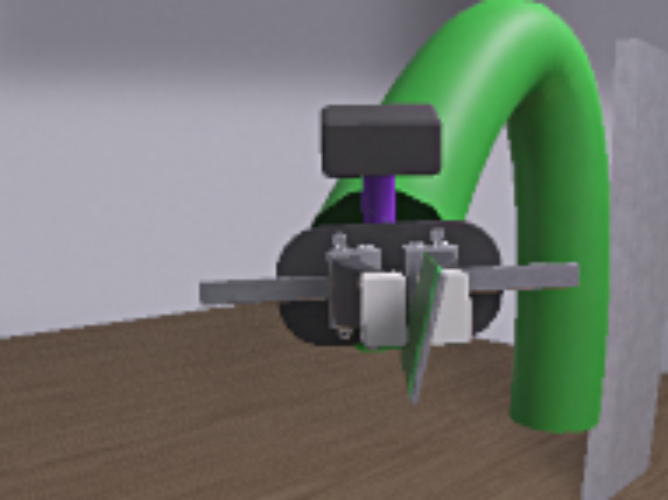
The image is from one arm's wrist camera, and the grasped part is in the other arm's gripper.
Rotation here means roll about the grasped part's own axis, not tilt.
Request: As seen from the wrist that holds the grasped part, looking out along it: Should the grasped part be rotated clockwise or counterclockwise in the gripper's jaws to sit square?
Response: clockwise

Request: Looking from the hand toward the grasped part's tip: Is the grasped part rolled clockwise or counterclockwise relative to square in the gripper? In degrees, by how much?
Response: 15 degrees counterclockwise

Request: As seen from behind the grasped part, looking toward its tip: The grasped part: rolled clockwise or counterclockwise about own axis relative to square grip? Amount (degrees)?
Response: 15 degrees counterclockwise

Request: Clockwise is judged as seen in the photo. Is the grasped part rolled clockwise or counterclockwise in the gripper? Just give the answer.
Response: clockwise
